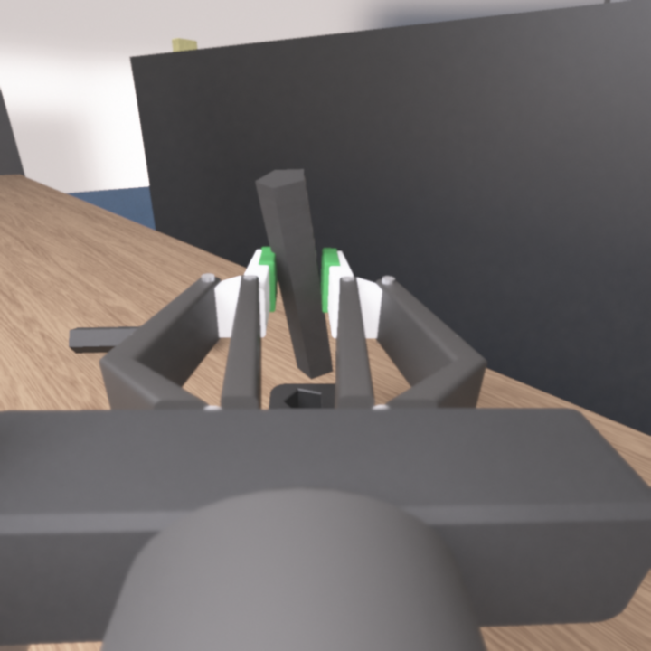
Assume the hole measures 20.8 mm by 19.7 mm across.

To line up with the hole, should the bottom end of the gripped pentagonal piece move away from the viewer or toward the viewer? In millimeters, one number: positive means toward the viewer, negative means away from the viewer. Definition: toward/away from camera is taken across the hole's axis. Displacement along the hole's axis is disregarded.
13
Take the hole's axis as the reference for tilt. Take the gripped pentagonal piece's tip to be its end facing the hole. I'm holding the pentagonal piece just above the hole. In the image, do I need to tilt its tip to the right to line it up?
No
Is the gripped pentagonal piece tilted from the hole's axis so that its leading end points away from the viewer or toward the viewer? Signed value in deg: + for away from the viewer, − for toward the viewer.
12
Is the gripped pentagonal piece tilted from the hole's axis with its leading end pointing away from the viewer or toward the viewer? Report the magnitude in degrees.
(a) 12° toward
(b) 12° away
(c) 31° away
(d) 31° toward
b
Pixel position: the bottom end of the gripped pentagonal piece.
(316, 365)
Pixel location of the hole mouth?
(304, 400)
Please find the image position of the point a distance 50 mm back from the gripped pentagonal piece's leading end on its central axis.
(302, 289)
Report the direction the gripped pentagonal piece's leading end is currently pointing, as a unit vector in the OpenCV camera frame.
[0.12, 0.77, 0.62]
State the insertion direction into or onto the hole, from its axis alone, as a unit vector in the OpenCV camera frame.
[-0.04, 0.89, 0.46]
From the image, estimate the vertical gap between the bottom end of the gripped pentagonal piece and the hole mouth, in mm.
14 mm
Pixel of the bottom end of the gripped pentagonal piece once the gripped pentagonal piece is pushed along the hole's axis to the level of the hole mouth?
(315, 386)
